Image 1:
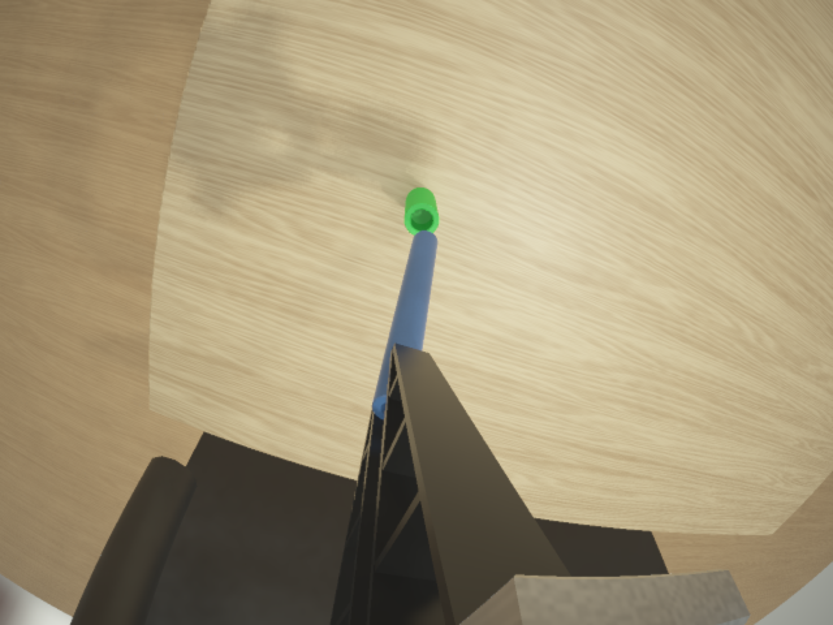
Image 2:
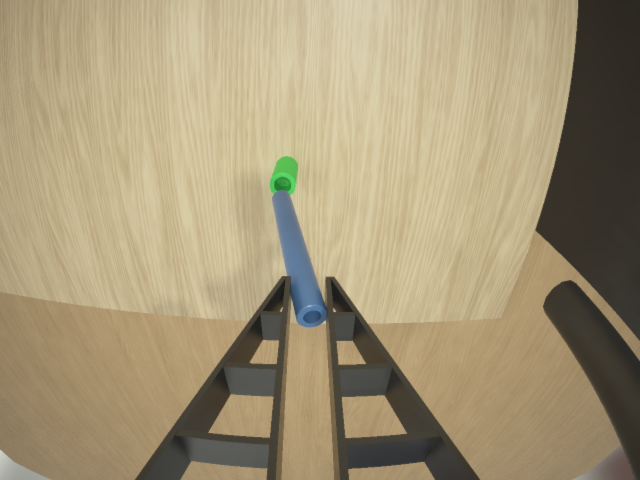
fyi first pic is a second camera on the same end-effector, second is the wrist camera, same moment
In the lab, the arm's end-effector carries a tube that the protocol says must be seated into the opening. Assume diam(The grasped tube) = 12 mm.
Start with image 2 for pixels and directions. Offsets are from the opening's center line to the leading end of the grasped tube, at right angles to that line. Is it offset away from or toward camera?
Toward
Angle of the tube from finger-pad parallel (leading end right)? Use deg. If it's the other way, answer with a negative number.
-11
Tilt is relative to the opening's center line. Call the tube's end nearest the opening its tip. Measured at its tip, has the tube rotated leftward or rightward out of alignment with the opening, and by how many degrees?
Leftward, 11°
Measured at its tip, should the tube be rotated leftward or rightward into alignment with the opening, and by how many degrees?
Rightward, 11°
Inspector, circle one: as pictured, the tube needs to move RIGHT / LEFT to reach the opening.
Left
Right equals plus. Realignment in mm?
-1.2 mm
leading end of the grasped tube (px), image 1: [425, 241]
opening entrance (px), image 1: [421, 220]
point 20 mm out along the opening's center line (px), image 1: [422, 231]
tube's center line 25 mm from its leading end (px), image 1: [419, 268]
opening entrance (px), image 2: [282, 185]
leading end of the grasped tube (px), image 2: [281, 198]
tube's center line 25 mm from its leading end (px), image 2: [286, 217]
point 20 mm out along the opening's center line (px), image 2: [280, 195]
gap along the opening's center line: 0.0298 m
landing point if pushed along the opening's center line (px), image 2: [284, 182]
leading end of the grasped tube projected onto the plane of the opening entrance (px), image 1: [424, 224]
